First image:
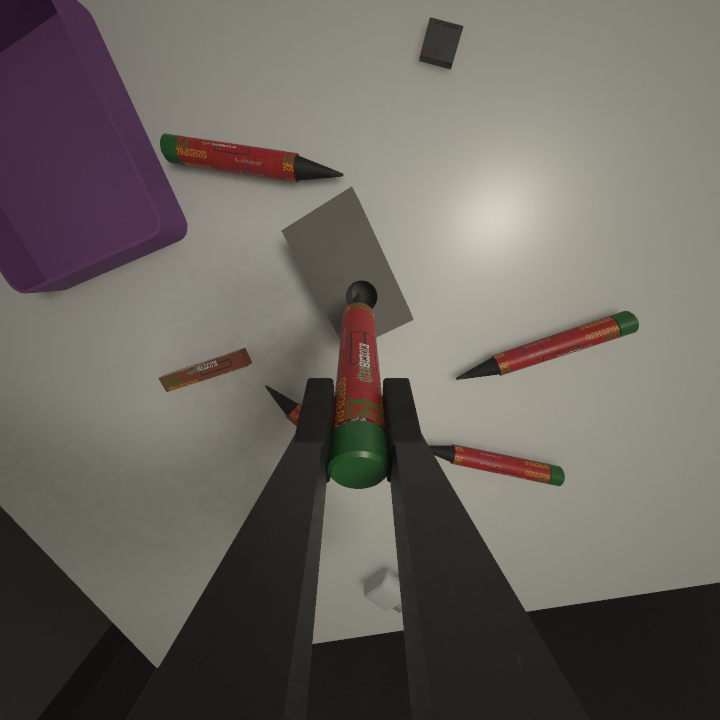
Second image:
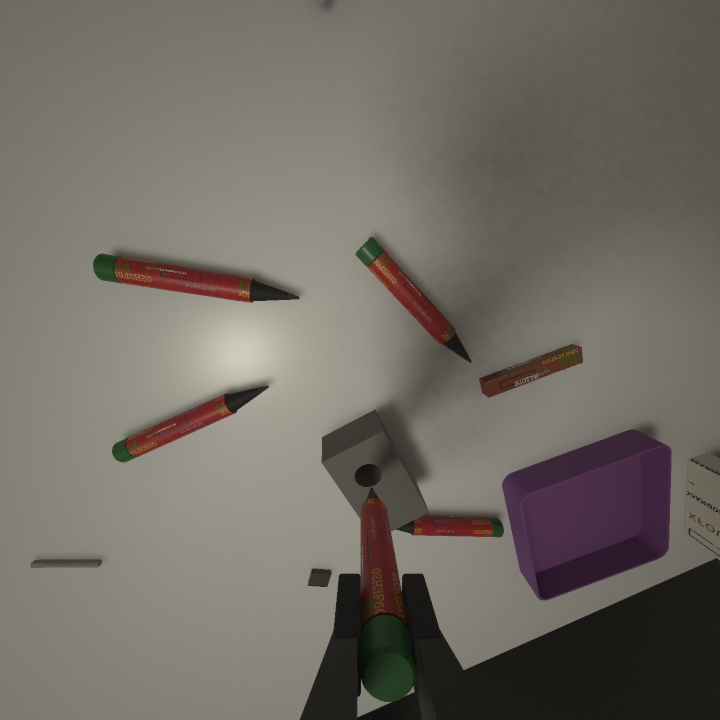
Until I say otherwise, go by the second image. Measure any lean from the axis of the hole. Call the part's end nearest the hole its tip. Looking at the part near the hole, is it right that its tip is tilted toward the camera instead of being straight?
No
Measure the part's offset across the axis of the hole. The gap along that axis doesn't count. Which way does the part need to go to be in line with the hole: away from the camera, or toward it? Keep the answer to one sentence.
It needs to go toward the camera.
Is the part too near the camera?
No
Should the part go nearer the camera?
Yes
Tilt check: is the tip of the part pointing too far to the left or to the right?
right
